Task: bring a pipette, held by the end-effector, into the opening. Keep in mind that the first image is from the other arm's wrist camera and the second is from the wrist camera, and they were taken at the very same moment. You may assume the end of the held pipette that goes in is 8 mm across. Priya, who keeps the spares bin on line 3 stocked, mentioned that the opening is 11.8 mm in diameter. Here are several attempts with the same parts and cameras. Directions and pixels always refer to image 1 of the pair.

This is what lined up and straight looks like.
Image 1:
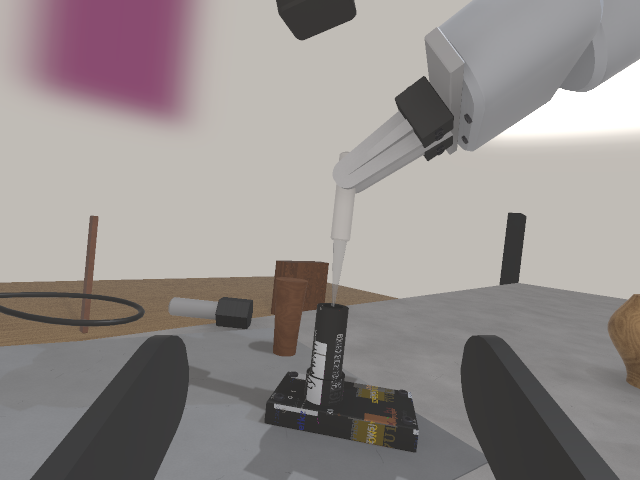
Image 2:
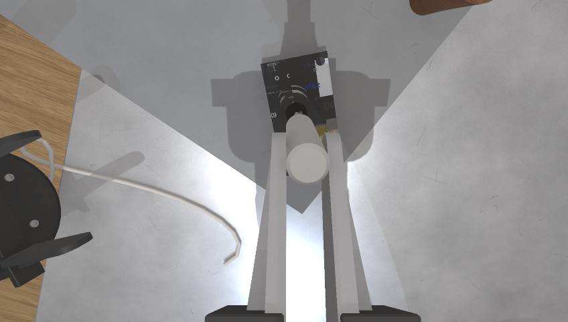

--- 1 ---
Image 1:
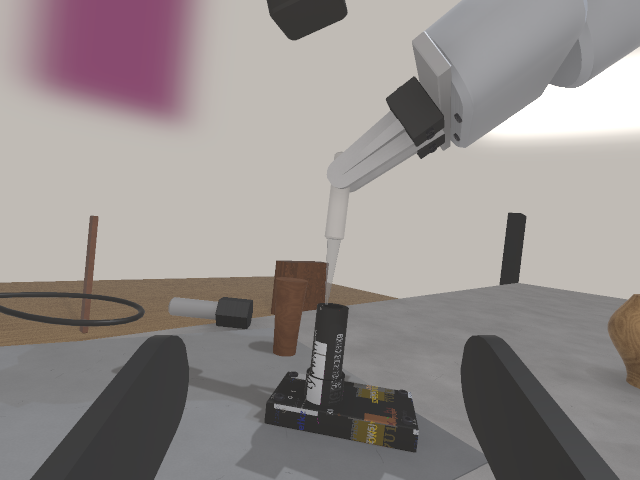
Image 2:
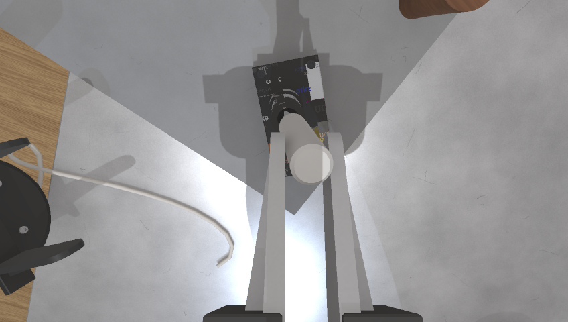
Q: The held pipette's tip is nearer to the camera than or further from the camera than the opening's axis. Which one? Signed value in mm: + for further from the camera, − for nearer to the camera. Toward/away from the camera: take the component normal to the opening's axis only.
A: -0.3
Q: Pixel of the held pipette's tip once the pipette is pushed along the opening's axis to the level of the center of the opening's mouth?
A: x=326, y=305

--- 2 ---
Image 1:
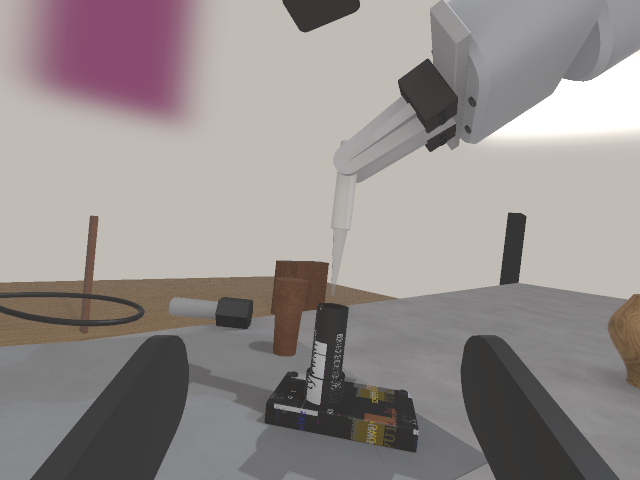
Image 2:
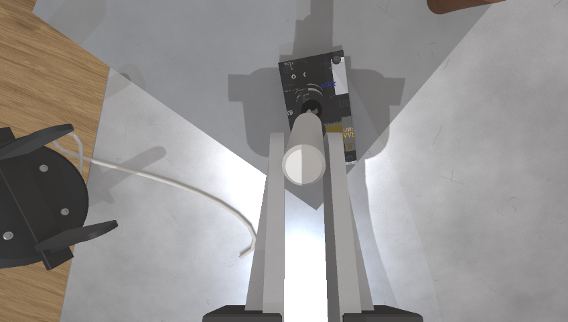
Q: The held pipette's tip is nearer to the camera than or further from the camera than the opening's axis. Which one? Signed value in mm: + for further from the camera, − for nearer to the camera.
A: -1.2
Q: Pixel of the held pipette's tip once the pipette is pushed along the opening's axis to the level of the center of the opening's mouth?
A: x=331, y=306

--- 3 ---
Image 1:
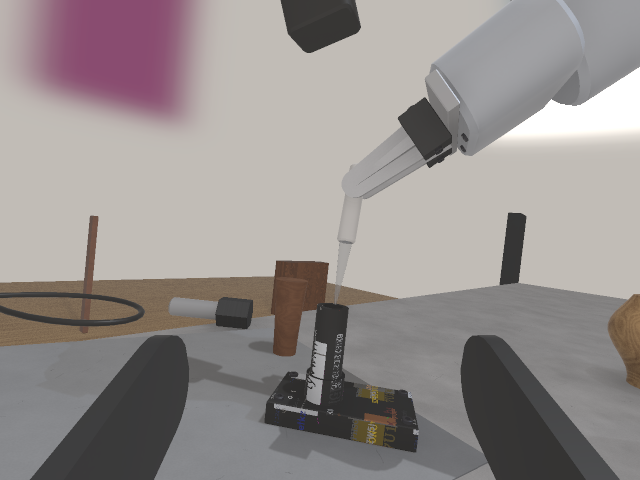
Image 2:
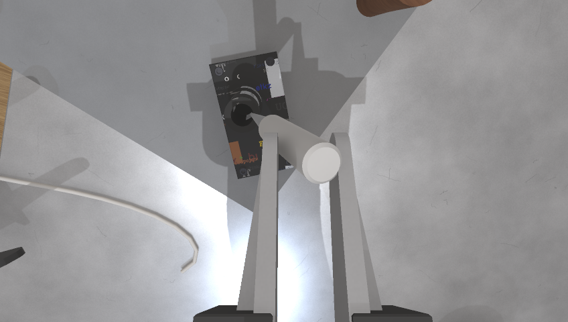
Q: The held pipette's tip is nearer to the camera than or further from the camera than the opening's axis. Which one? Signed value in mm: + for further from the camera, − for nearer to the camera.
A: 4.8
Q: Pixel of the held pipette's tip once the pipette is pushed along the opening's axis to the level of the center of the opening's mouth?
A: x=334, y=304
